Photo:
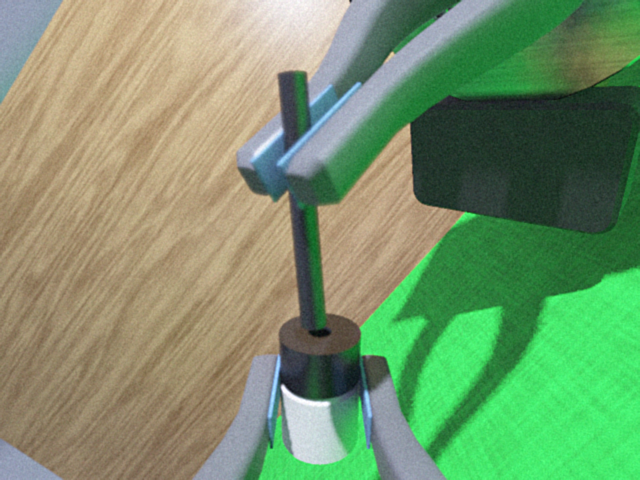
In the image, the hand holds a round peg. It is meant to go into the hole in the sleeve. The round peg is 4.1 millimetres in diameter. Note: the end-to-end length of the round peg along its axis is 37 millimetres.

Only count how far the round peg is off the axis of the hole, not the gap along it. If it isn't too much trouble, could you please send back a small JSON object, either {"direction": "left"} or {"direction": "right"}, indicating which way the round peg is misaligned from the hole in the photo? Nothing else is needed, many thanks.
{"direction": "left"}

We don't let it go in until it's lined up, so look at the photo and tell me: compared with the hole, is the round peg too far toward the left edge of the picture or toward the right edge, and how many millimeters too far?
Toward the left edge, 1.1 mm

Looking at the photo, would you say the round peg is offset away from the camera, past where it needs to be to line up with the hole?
No

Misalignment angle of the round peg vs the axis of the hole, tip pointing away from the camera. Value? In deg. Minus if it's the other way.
-4

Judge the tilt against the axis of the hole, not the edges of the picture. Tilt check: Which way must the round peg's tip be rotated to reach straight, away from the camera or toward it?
The tip must be rotated 4° away from the camera.

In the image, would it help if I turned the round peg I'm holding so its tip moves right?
No
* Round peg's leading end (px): (313, 324)
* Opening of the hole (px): (319, 331)
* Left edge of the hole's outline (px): (309, 331)
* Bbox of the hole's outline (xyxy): [309, 326, 330, 336]
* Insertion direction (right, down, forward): [0.00, 0.96, 0.27]
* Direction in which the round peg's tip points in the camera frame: [0.08, 0.97, 0.21]
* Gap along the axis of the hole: 11.7 mm
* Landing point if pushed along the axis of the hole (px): (314, 387)
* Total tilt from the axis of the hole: 6°
